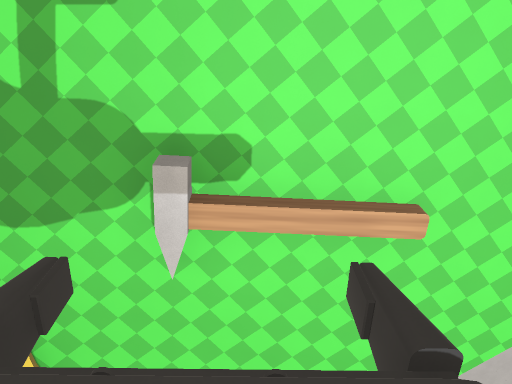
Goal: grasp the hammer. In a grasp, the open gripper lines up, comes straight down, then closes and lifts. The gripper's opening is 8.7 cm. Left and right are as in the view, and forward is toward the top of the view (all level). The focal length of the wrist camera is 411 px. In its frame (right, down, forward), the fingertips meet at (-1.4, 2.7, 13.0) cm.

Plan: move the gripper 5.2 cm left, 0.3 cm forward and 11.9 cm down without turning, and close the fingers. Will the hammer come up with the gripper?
No.

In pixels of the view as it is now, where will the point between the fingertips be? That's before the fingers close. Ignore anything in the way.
(137, 154)

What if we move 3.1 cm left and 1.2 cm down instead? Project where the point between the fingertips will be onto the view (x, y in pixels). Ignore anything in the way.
(121, 257)

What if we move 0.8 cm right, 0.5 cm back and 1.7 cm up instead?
(235, 327)
